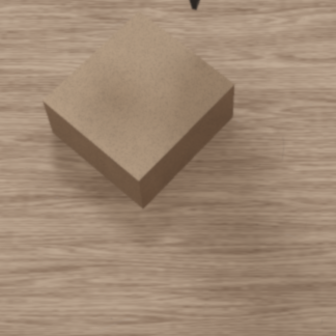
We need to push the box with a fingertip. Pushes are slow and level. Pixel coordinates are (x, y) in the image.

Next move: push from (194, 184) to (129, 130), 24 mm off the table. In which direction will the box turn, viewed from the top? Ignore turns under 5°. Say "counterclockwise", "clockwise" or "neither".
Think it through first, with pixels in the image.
In the image, it goes mostly left.
The center of mass is at (141, 109).
The push's line passes below the center of mass.
Pushing left, below the center of mass, turns it clockwise.
Answer: clockwise
